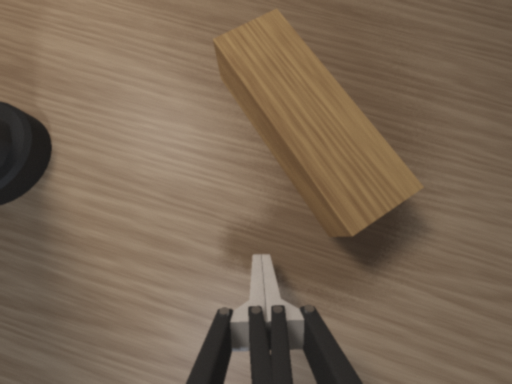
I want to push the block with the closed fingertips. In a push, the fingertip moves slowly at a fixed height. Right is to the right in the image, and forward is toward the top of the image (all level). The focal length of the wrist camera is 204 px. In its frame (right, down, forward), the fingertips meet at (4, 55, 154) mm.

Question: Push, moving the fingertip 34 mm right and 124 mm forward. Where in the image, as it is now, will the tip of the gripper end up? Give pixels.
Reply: (298, 118)

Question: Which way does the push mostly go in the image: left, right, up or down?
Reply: up

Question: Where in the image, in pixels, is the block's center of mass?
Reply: (302, 122)

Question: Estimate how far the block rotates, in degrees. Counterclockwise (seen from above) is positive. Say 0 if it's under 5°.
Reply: 0

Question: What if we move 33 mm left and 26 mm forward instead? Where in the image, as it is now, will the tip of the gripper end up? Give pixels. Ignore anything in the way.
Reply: (219, 229)

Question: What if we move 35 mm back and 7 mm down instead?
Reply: (261, 313)
